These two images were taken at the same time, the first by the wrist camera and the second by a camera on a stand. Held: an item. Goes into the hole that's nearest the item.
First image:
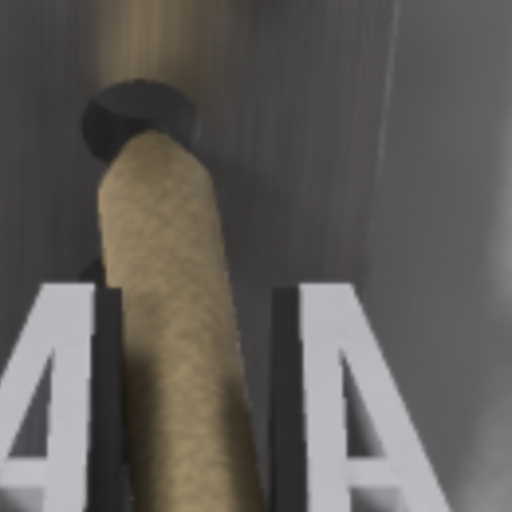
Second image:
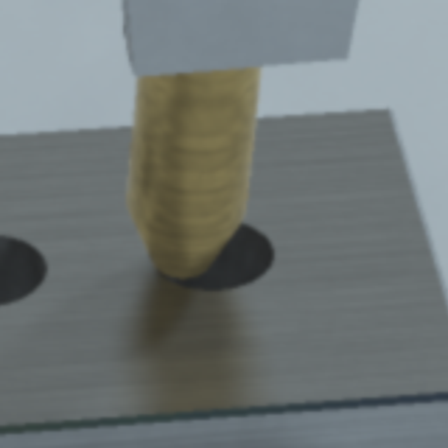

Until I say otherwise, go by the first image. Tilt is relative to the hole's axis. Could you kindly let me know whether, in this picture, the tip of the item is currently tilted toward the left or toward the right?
The tip is tilted toward the left.

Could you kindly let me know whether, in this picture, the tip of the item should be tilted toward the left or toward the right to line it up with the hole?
The tip should be tilted toward the right.

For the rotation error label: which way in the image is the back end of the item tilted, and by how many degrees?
Right, 5°

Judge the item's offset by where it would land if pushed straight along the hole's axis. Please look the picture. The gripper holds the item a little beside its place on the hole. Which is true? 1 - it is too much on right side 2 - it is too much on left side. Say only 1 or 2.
1

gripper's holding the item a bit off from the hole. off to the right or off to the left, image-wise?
to the right

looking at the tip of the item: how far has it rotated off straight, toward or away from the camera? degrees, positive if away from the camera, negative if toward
+4°

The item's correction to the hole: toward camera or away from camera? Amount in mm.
Toward camera, 2.1 mm.
